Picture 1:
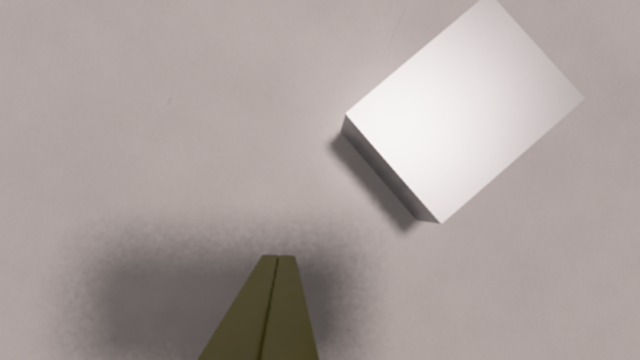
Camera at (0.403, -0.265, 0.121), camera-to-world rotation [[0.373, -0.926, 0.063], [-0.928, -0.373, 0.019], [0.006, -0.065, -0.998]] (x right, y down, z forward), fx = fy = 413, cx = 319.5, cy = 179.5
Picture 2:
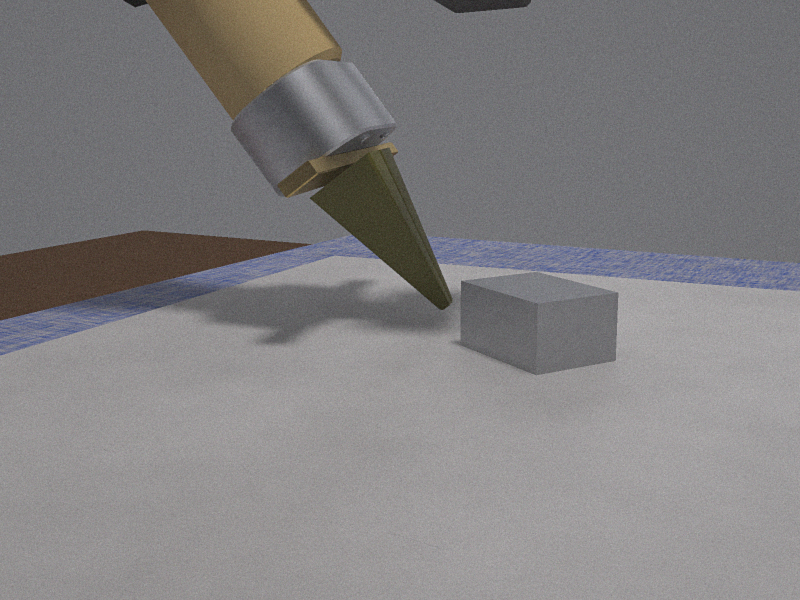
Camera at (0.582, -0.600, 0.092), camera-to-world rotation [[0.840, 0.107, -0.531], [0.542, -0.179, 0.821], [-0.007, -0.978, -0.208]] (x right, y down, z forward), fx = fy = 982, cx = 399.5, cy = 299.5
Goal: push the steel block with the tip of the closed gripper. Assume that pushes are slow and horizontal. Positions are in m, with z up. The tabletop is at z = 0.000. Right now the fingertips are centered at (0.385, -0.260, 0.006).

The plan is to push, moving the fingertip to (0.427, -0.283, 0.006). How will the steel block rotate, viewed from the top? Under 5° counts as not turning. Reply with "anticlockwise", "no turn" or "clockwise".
no turn
